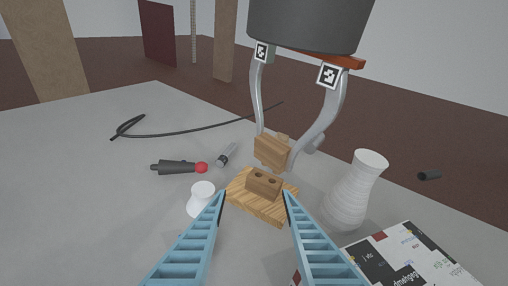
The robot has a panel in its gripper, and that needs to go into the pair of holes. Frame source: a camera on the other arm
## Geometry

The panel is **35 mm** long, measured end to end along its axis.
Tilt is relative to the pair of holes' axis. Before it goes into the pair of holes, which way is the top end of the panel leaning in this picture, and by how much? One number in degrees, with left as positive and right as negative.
6°
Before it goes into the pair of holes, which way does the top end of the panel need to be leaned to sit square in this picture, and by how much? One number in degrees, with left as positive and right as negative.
-6°
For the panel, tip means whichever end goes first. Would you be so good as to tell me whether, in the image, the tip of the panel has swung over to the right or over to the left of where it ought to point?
It has swung 6° over to the right.
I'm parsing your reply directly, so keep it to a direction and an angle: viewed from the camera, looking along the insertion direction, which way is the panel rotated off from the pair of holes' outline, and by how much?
clockwise 21°
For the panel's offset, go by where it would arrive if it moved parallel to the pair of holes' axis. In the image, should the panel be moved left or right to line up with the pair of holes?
Left
